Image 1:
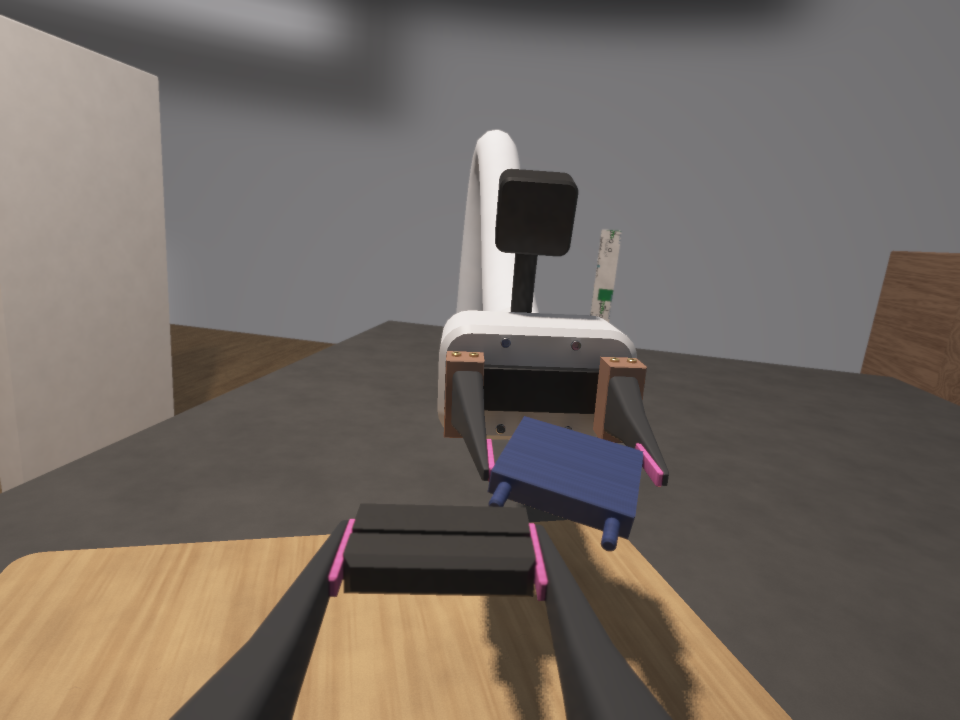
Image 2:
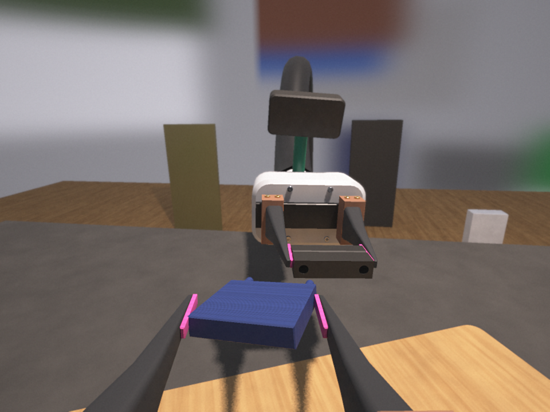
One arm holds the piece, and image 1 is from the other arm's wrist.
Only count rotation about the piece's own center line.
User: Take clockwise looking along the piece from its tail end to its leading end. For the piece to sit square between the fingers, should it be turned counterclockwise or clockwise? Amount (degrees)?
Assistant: Clockwise, 5.8 degrees
